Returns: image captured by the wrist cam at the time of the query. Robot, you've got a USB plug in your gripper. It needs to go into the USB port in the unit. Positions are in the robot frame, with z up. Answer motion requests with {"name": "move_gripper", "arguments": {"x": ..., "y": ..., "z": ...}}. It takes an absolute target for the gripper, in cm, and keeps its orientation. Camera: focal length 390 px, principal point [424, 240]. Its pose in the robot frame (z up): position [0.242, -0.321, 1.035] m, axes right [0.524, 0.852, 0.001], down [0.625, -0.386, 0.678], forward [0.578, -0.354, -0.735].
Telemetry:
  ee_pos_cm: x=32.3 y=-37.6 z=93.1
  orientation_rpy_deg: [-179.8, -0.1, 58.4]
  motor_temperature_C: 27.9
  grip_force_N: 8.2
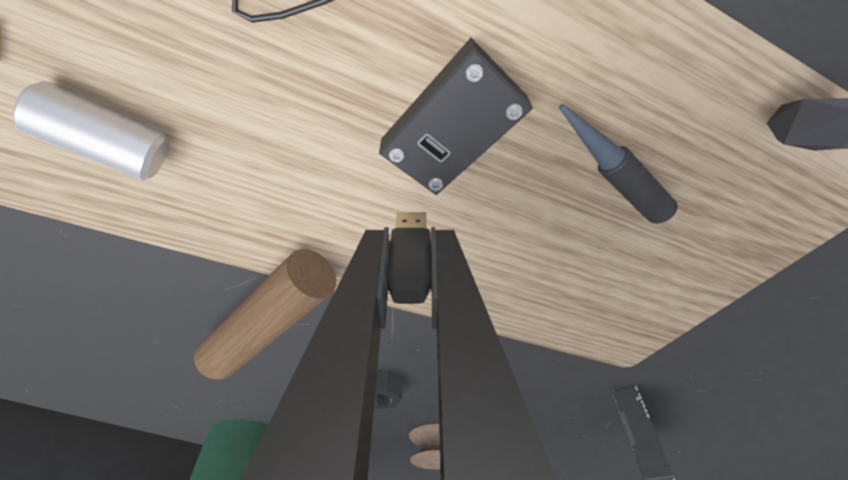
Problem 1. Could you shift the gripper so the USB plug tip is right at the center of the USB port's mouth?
{"name": "move_gripper", "arguments": {"x": 31.3, "y": -35.9, "z": 90.8}}
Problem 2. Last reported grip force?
8.2 N
